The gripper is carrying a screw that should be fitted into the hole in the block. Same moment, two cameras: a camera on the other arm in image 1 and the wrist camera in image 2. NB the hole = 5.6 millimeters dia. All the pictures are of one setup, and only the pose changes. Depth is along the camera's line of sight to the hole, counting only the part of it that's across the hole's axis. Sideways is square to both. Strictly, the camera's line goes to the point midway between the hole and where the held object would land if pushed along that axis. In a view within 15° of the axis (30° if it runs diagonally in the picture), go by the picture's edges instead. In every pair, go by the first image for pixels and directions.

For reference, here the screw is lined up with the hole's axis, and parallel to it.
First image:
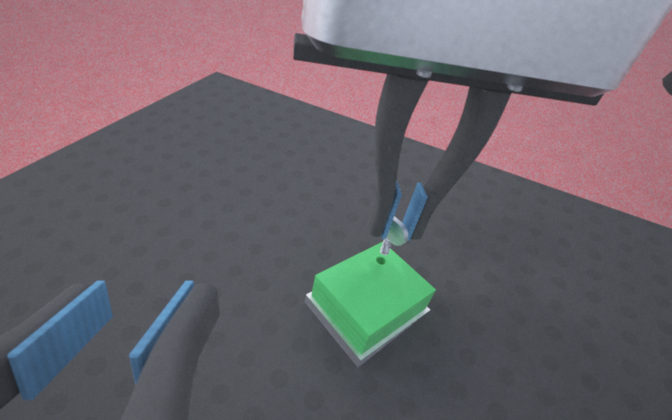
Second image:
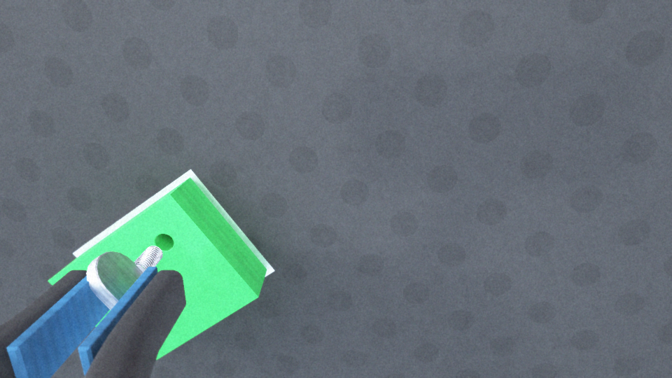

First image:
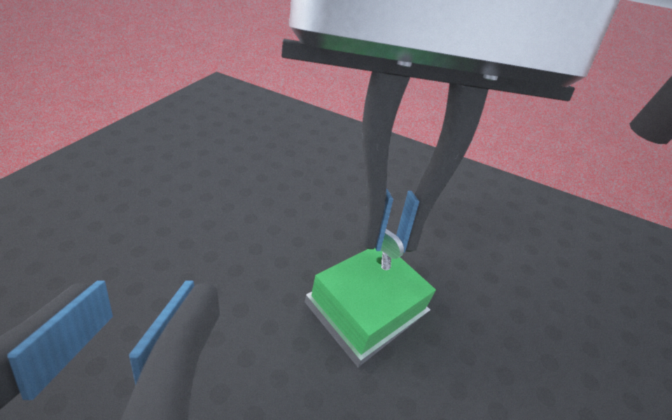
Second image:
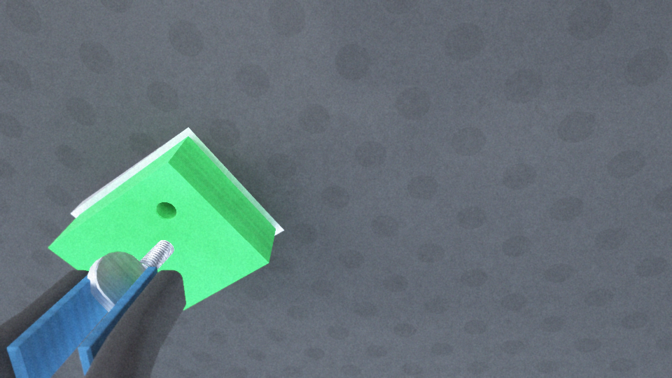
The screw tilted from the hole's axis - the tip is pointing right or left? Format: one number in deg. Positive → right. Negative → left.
11
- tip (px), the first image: (386, 267)
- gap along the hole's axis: 4.6 mm

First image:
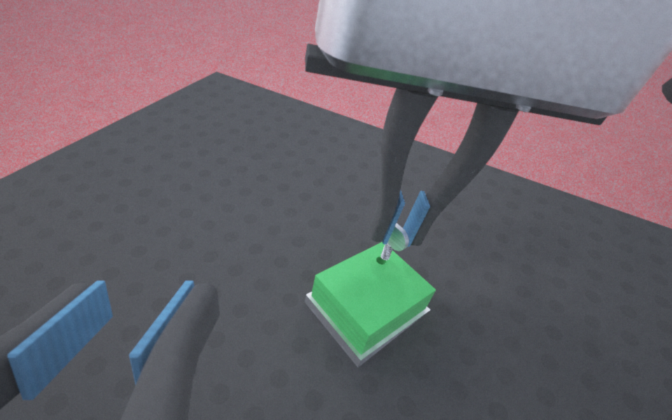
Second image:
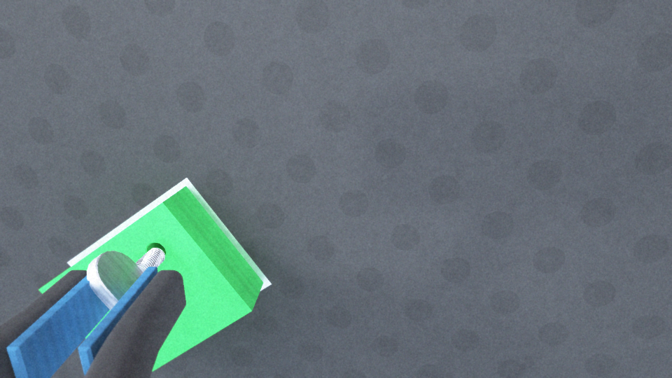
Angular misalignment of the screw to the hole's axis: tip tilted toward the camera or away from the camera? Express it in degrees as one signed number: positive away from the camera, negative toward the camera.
0
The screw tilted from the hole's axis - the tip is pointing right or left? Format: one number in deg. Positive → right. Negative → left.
0
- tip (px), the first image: (385, 257)
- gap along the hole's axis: 2.7 mm
